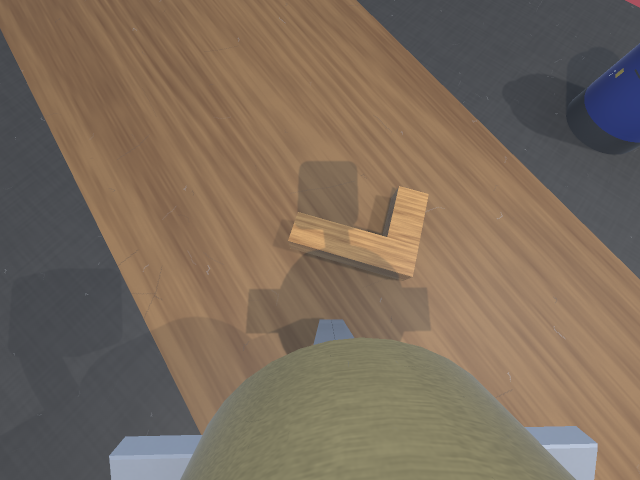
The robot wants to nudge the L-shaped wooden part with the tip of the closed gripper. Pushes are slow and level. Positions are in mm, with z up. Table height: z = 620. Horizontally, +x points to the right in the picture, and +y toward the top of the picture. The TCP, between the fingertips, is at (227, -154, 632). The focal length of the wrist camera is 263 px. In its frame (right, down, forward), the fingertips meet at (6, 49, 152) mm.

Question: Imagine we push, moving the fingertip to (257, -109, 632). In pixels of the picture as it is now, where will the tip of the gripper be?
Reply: (378, 250)

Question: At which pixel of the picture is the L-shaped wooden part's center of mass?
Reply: (368, 238)

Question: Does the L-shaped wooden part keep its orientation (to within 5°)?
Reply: No
